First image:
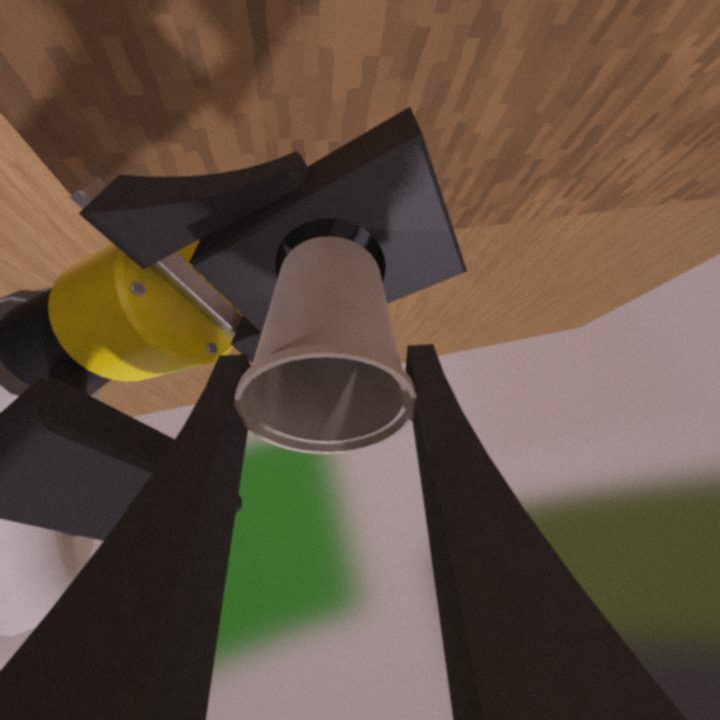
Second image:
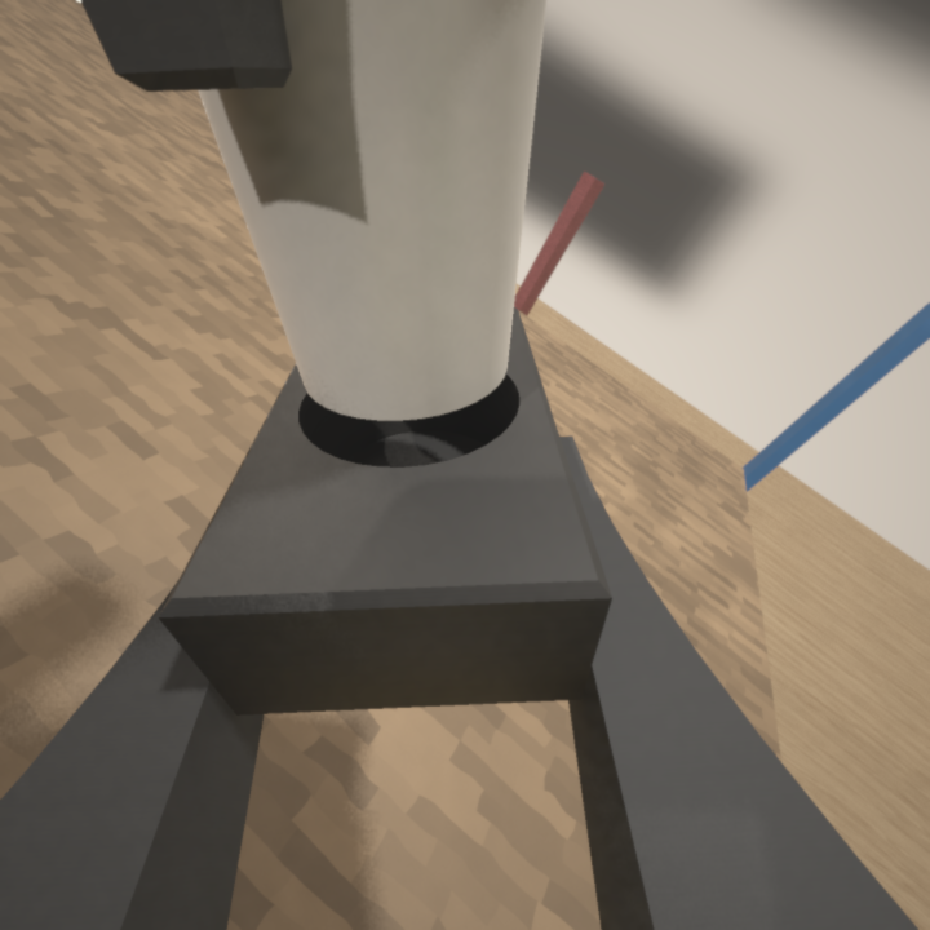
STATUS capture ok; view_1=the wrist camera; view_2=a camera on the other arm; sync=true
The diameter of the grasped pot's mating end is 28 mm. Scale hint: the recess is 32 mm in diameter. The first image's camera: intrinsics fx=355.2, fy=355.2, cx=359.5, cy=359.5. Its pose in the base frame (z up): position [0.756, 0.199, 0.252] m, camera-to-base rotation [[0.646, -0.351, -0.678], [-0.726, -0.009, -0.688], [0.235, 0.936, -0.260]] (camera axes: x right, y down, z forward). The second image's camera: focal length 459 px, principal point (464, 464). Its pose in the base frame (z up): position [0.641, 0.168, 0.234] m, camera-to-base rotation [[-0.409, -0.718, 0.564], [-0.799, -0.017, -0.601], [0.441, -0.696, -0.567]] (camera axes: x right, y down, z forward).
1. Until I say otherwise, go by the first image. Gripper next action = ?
It's lined up and straight, so slide it straight in.
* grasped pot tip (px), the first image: (330, 282)
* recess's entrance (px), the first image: (331, 270)
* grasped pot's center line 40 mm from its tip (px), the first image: (327, 400)
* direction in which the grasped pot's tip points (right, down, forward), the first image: [-0.04, -0.76, 0.65]
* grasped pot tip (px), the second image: (406, 364)
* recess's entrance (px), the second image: (410, 397)
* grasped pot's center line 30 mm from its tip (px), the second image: (374, 84)
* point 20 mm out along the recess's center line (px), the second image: (393, 252)
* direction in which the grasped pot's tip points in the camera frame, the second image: [0.02, 0.77, 0.64]
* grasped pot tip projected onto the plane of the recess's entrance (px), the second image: (410, 397)
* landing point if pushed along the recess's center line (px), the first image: (331, 270)
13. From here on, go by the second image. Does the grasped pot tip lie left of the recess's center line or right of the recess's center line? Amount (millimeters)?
0.0 mm
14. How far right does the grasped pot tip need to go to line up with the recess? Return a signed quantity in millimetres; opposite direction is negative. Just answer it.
0.0
